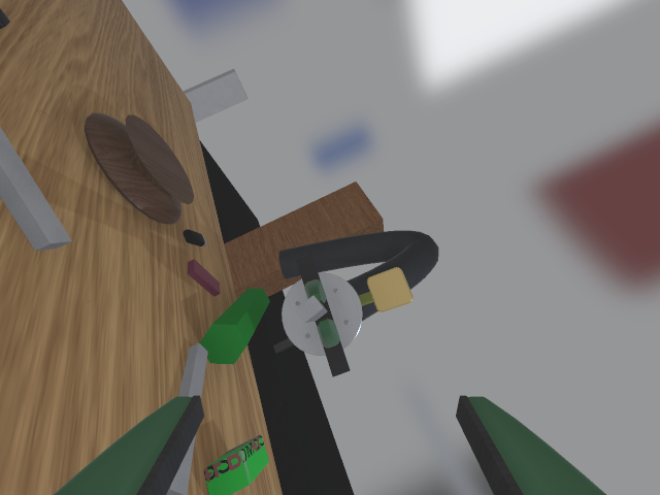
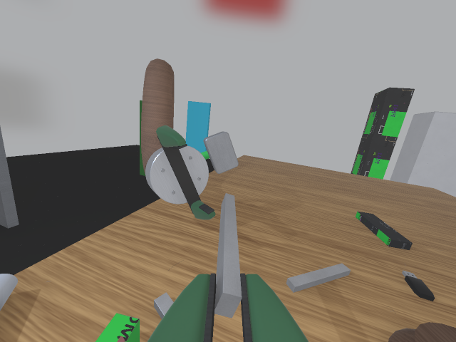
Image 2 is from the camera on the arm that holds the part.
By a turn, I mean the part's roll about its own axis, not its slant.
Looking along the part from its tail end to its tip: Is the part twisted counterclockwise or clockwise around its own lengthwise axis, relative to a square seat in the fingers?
Clockwise
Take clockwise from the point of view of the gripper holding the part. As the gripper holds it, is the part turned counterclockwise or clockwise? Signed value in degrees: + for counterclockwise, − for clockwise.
-19
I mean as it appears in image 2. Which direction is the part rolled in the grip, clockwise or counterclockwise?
Clockwise
